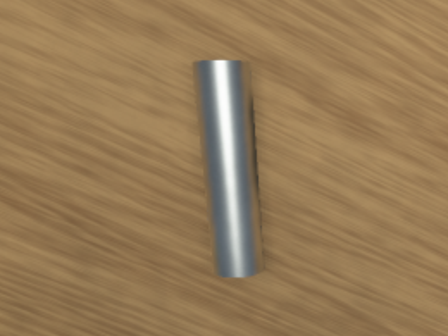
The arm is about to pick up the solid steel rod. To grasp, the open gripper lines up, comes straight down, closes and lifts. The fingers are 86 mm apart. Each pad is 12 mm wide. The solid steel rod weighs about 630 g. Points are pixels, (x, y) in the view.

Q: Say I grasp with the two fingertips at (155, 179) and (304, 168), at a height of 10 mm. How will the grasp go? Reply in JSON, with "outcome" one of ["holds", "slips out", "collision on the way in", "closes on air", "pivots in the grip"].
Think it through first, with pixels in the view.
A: Way in: clear.
The fingers overlap it by 21 mm from their tips.
Width at the pads: 30 mm
Once gripped, the pads press on it head-on.
Weight: about 630 g
Center of mass: (230, 173), 1 mm horizontally from the middle of where it's gripped
The pads can hold that.
Answer: {"outcome": "holds"}
